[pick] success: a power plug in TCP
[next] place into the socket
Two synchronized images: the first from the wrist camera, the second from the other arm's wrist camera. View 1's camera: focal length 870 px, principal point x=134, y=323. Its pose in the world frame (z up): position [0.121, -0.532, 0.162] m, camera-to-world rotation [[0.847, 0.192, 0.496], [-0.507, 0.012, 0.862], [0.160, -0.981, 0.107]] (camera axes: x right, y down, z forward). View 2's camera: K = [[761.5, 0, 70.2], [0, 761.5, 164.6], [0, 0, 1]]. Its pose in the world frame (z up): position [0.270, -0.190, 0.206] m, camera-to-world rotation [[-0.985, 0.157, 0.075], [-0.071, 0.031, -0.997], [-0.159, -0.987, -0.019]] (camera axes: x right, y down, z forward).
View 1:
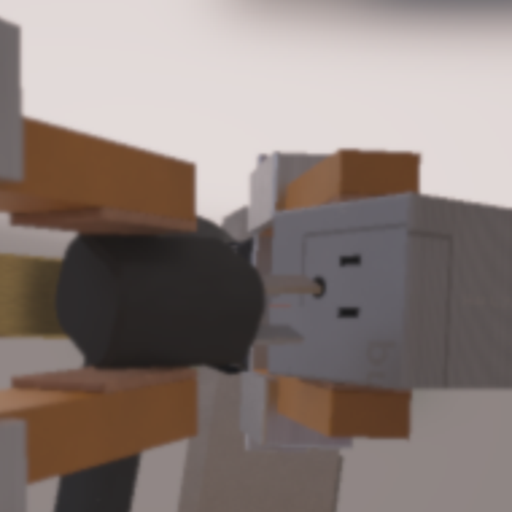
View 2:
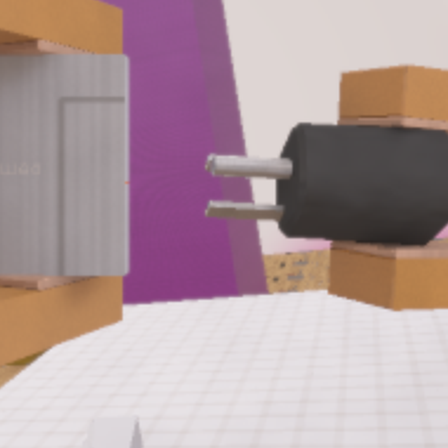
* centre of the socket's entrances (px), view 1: x=334, y=286
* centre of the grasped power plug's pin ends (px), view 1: x=291, y=299
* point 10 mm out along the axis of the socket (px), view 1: x=303, y=284
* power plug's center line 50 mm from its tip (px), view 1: x=101, y=300
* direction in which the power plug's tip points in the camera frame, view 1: [0.86, -0.02, 0.50]
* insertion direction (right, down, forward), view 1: [0.86, 0.04, 0.51]
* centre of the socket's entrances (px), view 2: x=128, y=159
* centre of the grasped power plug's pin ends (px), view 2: x=209, y=176
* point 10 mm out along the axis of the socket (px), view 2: x=171, y=159
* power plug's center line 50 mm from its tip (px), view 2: x=420, y=188
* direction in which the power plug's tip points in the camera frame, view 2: [-1.00, -0.06, 0.07]
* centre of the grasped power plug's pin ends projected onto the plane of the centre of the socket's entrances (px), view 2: x=128, y=176
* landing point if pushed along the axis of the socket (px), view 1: x=353, y=303
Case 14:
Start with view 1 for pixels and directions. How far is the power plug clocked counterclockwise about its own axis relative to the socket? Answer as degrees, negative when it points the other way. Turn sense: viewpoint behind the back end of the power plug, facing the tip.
-27
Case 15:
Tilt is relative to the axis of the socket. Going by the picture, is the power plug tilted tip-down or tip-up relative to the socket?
tip-up
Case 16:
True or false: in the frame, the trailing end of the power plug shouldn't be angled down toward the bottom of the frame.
True
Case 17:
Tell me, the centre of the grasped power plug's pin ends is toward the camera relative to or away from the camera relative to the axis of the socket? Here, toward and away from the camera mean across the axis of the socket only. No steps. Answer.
toward
